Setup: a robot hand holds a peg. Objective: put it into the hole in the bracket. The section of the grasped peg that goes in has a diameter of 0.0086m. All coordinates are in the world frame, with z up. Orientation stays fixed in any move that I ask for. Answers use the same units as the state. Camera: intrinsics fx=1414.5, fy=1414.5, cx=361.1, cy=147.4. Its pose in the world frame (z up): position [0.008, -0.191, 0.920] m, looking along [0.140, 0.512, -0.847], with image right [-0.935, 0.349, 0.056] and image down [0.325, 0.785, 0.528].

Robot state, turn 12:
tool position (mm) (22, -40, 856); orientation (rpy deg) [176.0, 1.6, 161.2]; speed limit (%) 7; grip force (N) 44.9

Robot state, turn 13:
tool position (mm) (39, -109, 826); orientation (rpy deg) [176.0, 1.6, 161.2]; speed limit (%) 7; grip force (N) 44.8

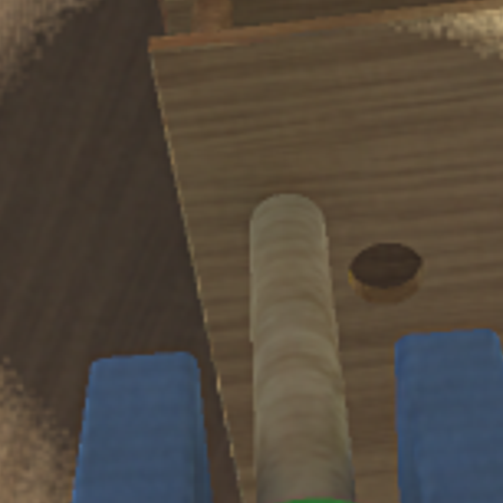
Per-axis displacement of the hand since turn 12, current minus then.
(17, -69, -30)

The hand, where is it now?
(39, -109, 826)
